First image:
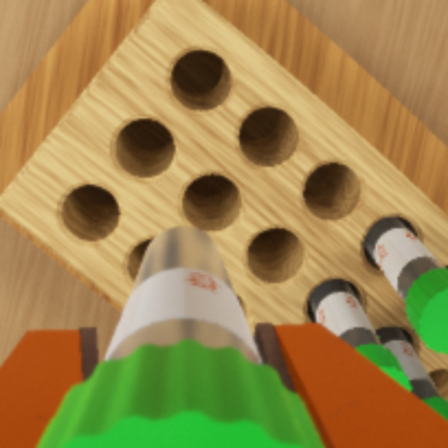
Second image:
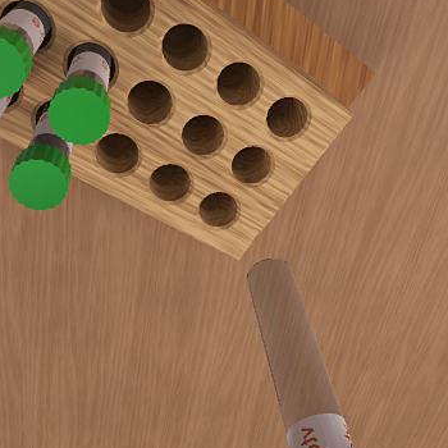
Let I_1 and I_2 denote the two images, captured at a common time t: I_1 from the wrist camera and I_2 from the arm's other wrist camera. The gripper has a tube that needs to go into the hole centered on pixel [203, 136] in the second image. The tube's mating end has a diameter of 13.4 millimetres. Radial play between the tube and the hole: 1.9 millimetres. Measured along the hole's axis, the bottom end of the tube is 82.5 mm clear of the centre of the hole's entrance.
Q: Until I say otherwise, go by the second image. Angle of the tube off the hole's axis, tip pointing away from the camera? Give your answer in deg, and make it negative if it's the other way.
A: -11
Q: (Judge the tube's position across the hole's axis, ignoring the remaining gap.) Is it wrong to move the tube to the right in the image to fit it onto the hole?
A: Yes
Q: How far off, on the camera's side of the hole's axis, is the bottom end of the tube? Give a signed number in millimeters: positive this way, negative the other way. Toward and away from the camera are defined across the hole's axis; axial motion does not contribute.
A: -13.1
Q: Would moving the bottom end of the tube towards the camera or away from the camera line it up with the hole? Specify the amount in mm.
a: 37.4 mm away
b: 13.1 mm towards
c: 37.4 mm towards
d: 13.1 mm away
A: b
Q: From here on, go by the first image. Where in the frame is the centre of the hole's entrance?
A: (212, 204)
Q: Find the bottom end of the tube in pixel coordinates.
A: (182, 263)
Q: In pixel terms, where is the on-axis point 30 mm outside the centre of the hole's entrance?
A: (216, 236)
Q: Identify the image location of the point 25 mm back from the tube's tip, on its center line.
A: (182, 289)
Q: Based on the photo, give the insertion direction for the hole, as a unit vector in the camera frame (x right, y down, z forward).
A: [0.17, -0.19, 0.97]
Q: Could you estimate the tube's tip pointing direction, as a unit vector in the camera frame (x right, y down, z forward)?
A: [0.17, 0.00, 0.99]
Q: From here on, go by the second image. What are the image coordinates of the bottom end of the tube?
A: (268, 273)
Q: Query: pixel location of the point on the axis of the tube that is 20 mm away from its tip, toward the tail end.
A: (285, 327)
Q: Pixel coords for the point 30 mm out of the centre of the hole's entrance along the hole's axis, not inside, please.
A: (212, 166)
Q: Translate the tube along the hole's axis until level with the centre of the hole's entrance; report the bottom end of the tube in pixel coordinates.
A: (226, 160)
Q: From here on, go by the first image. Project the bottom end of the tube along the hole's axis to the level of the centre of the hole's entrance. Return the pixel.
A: (182, 164)
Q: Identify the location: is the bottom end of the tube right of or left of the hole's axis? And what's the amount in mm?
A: 8.8 mm left
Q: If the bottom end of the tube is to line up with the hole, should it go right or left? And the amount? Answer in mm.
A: 8.8 mm right
